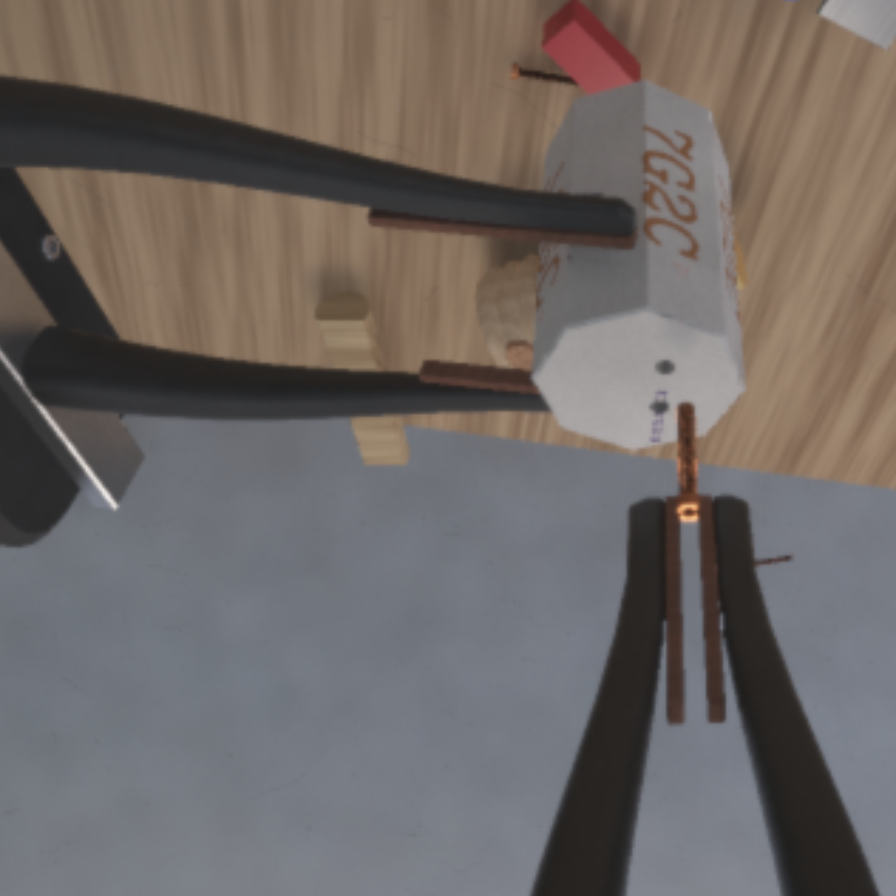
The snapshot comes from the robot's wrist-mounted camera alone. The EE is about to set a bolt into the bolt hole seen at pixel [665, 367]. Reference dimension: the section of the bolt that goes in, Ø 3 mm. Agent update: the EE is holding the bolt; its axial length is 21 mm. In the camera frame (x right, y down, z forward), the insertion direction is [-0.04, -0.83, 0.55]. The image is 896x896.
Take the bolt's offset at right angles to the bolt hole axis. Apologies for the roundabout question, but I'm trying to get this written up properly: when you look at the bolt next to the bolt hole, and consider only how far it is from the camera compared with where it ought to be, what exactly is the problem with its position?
It's too far from the camera
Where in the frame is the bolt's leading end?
(685, 407)
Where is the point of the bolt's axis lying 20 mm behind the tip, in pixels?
(688, 507)
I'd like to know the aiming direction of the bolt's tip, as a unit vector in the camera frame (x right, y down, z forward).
[-0.03, -0.82, 0.58]
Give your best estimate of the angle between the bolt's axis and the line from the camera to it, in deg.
48°
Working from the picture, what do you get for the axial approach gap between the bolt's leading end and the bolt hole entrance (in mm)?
6 mm
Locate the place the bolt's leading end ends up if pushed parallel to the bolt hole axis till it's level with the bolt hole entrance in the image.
(684, 378)
